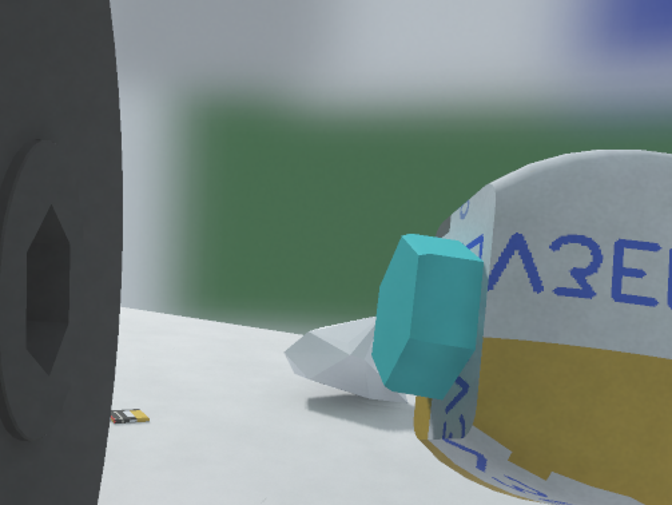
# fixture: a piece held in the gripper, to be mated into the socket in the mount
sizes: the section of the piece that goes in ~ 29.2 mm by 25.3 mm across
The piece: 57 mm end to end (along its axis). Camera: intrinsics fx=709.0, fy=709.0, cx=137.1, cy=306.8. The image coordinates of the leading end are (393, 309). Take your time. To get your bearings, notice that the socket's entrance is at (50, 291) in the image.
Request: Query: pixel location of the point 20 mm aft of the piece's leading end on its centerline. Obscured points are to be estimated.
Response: (508, 327)
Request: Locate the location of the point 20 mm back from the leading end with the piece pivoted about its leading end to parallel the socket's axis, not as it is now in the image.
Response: (512, 315)
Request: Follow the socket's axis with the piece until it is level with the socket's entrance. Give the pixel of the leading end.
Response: (48, 292)
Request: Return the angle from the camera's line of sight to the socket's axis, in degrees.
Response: 74
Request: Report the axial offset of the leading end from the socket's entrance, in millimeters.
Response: 63.9
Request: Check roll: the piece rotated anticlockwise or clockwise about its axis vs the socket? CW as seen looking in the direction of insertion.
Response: clockwise
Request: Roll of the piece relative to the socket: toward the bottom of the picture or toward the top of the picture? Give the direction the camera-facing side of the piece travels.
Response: up
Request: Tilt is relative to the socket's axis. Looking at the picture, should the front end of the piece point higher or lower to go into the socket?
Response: lower
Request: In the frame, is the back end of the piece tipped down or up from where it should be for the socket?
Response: down
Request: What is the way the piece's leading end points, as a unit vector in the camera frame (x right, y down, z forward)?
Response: [-0.98, -0.16, 0.10]
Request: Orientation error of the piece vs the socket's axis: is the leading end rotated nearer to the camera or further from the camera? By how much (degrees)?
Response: 3° nearer
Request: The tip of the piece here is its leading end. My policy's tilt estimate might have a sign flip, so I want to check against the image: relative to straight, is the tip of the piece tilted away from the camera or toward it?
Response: The tip is tilted toward the camera.
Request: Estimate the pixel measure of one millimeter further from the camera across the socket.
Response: 1.4
